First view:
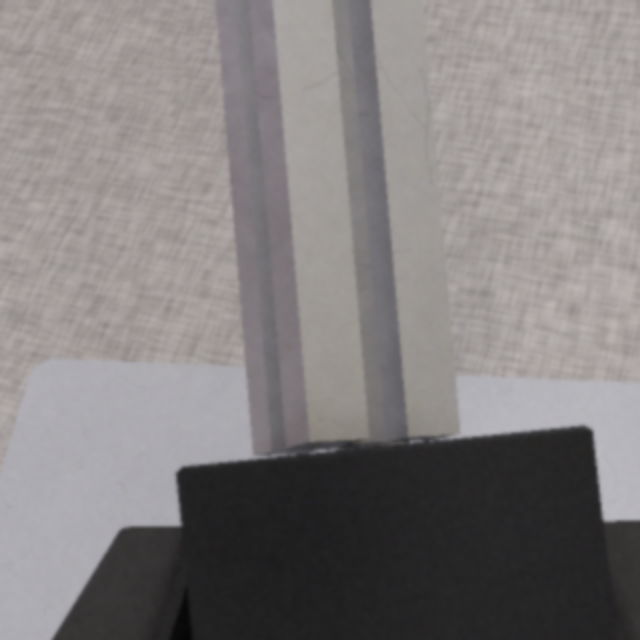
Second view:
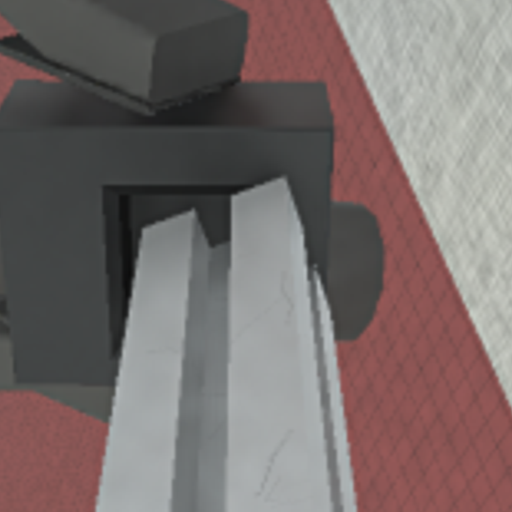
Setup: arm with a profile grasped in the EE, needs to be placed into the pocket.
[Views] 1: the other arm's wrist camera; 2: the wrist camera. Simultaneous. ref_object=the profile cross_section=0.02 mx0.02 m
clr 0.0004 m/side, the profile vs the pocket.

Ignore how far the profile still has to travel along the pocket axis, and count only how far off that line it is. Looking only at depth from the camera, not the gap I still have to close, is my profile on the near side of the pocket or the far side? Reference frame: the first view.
It's on the far side.
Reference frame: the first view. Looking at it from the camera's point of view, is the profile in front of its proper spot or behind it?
behind
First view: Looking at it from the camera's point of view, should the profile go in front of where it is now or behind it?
front
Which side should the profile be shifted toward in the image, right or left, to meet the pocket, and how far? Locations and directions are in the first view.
Right, 2.1 mm
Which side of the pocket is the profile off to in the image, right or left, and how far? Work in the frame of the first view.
Left, 2.1 mm
